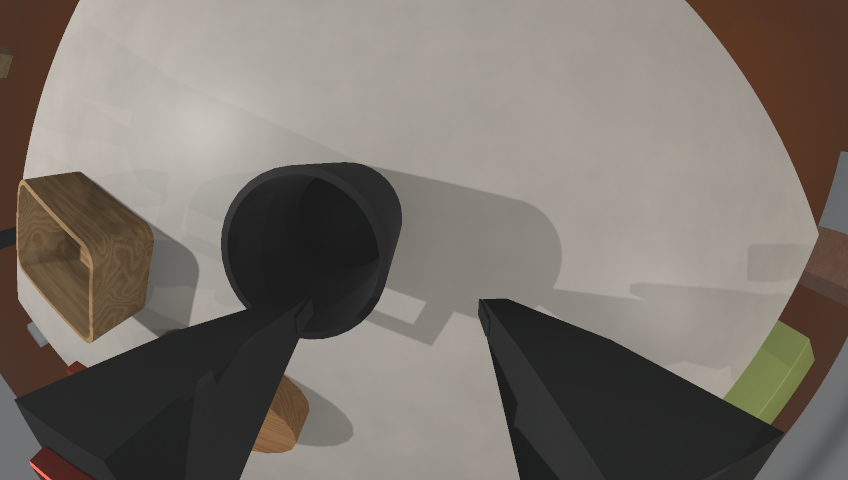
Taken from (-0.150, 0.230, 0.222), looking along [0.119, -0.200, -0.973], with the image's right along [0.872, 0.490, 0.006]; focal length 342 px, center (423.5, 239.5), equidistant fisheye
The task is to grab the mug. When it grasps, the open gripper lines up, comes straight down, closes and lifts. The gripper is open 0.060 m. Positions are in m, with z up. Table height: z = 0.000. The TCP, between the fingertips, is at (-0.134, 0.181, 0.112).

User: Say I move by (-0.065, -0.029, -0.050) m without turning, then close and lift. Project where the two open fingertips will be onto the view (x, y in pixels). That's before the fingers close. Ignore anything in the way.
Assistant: (220, 250) and (320, 251)

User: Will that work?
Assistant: Yes.

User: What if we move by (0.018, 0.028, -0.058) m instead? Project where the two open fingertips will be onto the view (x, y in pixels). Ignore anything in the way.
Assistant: (402, 230) and (518, 230)

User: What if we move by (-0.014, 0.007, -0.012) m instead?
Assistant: (298, 261) and (452, 261)

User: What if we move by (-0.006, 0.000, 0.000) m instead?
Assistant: (297, 297) and (462, 299)

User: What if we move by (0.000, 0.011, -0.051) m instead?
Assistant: (352, 245) and (473, 245)
